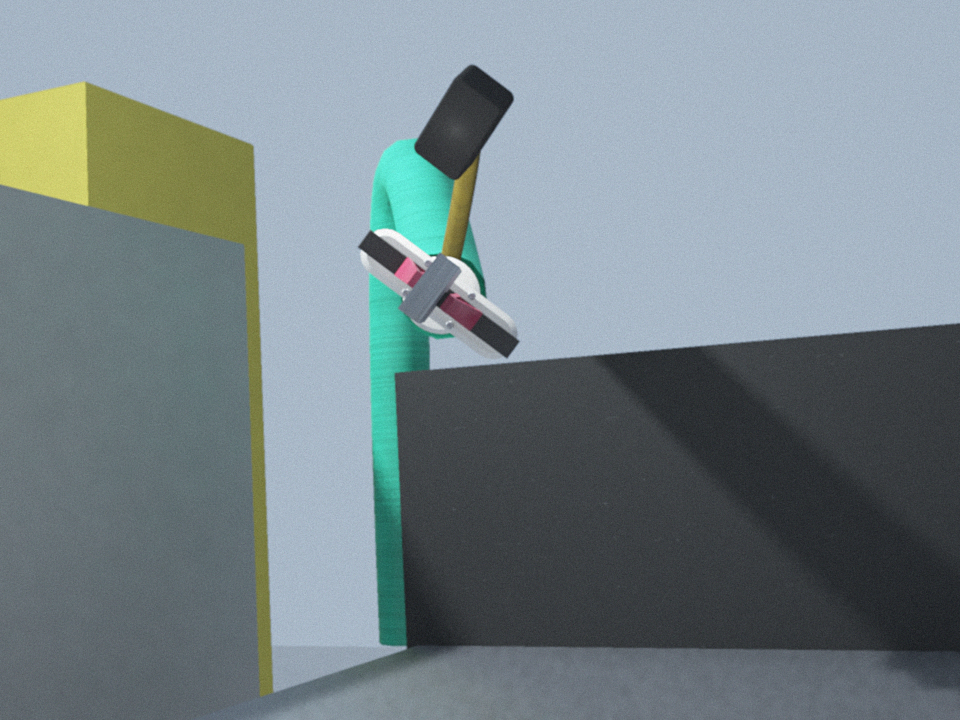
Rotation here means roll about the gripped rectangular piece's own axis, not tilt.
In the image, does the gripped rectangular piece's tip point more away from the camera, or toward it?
Toward

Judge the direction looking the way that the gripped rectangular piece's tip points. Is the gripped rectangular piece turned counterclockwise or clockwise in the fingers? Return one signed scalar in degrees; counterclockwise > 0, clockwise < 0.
0
